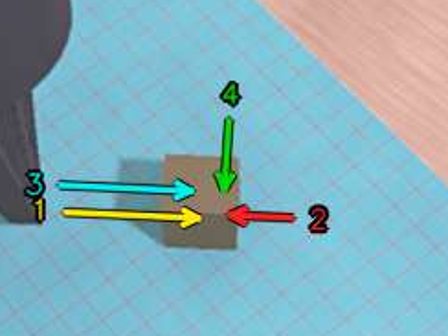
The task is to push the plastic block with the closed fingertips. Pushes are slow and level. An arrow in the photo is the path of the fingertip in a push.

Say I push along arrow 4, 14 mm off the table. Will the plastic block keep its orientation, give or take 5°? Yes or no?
No
